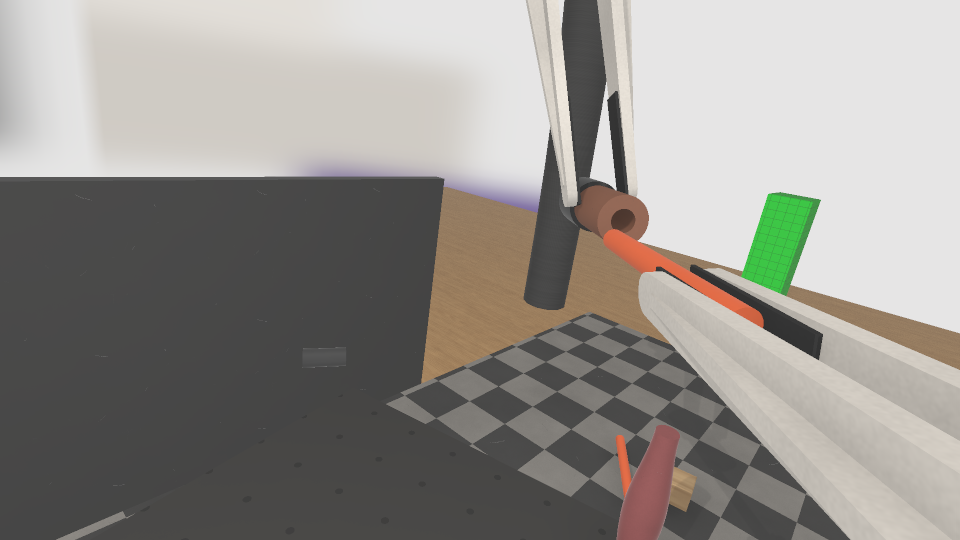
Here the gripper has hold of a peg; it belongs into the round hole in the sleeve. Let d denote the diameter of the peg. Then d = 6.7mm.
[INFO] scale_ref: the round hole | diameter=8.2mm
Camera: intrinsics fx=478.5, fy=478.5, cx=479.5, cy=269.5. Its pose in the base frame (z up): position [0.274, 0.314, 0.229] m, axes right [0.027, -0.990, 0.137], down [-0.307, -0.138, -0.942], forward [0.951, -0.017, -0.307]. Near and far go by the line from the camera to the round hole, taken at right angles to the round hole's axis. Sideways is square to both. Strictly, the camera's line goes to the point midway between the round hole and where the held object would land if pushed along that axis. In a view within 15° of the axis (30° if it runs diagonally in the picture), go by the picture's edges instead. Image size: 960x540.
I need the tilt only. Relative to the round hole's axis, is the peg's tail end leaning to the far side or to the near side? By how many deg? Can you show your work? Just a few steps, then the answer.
If it were straight, the peg would be seen about 21° from end-on
It's seen about 21° from end-on
Its tail end leans 21 - 21 = 0°
So: 0°
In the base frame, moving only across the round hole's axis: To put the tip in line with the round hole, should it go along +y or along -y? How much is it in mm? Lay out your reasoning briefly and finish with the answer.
Move toward the bottom of the picture ≈ -6.6 mm, along [-0.07, 0.36, -0.93]
Move to the far side ≈ 1.4 mm, along [0.04, -0.93, -0.36]
y: -6.6 × 0.36 + 1.4 × -0.93 = -3.7 mm
So: 3.7 mm -y
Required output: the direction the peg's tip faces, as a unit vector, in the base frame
[1.00, 0.05, -0.06]
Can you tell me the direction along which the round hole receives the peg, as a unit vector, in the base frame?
[1.00, 0.06, -0.05]
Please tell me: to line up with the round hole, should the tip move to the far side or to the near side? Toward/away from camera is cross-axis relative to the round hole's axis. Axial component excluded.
Far side
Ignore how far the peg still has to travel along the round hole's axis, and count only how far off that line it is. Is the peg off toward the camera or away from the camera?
toward the camera
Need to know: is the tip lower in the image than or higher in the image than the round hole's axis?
Lower
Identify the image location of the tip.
(613, 239)
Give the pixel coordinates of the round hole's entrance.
(623, 221)
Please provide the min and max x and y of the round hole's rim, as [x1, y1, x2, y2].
[611, 208, 635, 233]
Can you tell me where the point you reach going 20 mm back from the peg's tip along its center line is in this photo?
(634, 253)
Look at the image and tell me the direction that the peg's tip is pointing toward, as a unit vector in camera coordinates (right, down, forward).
[-0.03, -0.26, 0.97]
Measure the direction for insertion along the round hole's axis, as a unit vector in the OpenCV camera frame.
[-0.04, -0.26, 0.96]
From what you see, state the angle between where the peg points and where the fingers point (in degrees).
1
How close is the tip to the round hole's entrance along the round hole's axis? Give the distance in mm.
5.0 mm
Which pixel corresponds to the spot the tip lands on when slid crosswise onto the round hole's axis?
(628, 223)
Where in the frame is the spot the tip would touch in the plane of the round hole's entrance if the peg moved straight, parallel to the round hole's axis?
(608, 236)
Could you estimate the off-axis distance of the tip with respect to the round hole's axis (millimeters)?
6.8
